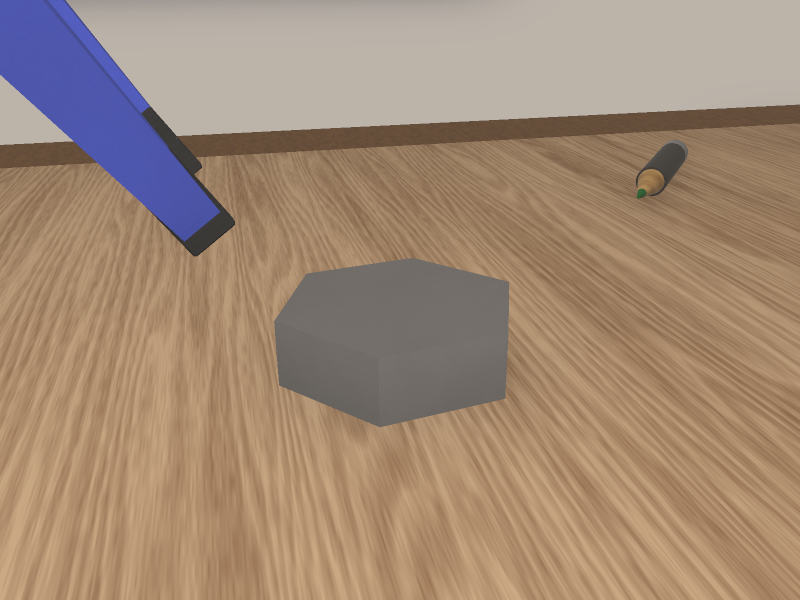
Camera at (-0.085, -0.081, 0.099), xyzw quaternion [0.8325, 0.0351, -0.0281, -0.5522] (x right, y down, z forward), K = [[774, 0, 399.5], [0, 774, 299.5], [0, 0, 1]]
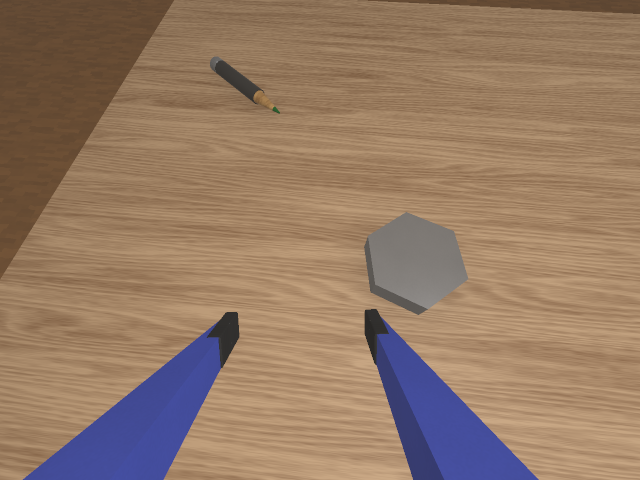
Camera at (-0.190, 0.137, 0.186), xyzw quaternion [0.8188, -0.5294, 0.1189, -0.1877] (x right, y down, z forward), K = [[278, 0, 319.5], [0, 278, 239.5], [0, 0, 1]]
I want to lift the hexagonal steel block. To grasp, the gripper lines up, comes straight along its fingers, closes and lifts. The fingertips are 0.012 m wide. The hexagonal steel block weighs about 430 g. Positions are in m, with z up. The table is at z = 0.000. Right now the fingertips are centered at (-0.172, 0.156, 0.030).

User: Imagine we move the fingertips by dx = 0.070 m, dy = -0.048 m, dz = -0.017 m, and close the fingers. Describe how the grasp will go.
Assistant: It's held firmly, and lifts cleanly.

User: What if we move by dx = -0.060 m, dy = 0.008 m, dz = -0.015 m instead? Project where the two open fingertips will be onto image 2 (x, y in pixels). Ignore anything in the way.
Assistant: (171, 434) and (305, 431)

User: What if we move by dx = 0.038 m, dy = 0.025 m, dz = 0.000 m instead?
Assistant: (237, 248) and (348, 246)

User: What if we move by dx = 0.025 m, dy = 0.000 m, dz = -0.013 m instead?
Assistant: (265, 290) and (375, 288)

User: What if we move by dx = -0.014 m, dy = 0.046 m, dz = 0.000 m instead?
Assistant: (154, 314) and (277, 311)

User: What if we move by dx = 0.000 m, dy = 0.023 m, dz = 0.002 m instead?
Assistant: (202, 306) and (325, 304)

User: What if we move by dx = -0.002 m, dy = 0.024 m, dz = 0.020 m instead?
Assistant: (183, 301) and (322, 298)

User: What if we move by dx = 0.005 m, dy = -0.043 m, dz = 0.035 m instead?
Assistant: (313, 345) and (479, 342)
